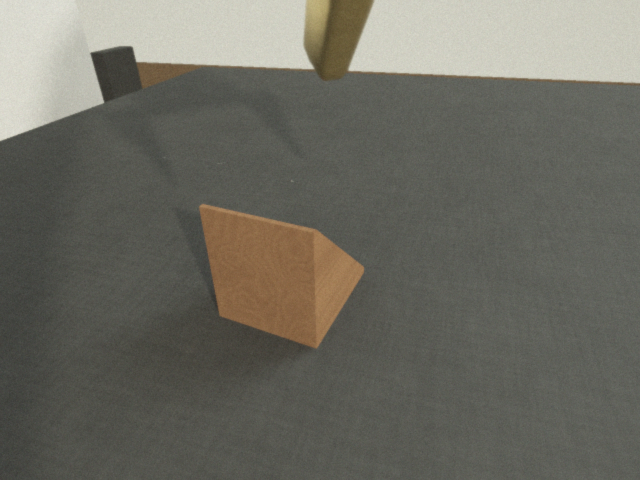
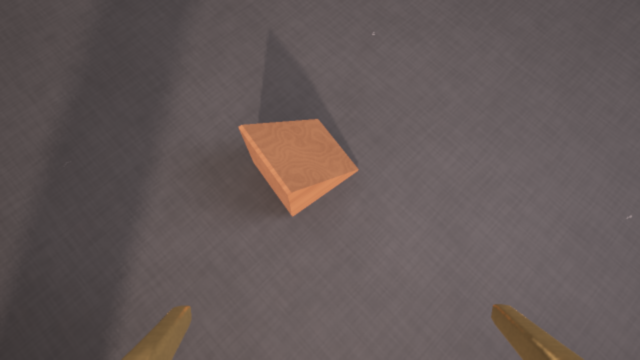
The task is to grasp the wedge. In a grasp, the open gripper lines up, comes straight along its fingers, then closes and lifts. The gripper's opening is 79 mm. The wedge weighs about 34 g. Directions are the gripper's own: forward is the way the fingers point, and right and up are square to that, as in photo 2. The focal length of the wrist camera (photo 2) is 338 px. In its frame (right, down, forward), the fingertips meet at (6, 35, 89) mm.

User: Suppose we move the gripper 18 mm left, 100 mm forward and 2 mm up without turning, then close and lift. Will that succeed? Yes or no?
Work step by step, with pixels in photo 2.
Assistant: Open fingertips: (220, 199) and (364, 200)
Their height above the table: 18 mm
Way in: clear.
The fingers overlap it by 14 mm from their tips.
They meet a corner or a slope.
That's too steep for friction to hold.
Answer: No

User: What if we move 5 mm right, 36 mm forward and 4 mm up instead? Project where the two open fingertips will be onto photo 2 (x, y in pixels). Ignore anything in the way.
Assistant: (239, 243) and (454, 243)

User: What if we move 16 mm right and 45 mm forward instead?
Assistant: (272, 243) and (471, 244)

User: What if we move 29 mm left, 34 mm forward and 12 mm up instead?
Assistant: (139, 224) and (365, 225)
